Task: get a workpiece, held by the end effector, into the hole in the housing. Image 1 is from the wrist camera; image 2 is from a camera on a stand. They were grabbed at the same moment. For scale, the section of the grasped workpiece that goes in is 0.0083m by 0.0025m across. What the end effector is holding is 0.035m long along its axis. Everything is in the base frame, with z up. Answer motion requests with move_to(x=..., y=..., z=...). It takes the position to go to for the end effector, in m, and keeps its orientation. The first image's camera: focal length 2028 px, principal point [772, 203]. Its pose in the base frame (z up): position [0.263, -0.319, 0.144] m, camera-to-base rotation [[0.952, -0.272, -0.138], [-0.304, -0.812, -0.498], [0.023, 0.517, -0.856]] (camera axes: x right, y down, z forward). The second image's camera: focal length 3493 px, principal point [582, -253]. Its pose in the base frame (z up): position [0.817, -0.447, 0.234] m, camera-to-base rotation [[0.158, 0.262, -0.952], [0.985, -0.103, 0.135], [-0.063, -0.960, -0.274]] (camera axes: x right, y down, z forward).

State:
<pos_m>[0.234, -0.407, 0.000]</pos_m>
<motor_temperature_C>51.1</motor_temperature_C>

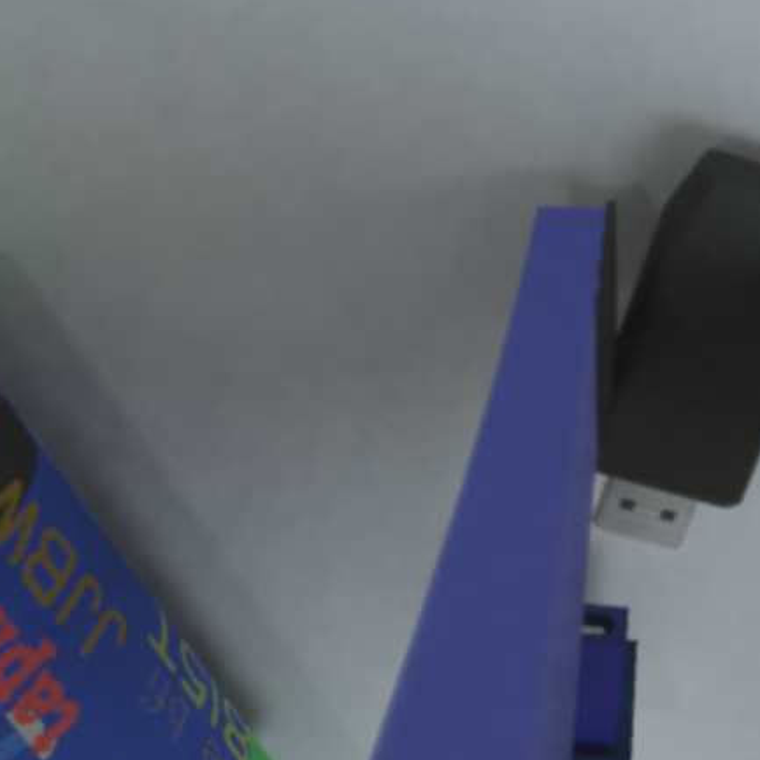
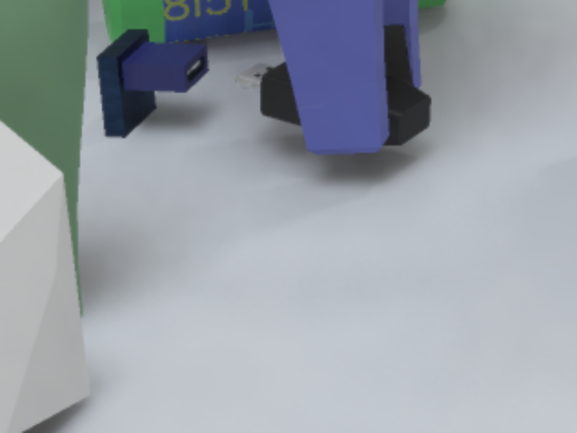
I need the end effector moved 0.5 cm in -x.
move_to(x=0.229, y=-0.407, z=0.000)
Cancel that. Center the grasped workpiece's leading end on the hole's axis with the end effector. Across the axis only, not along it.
move_to(x=0.229, y=-0.405, z=-0.002)
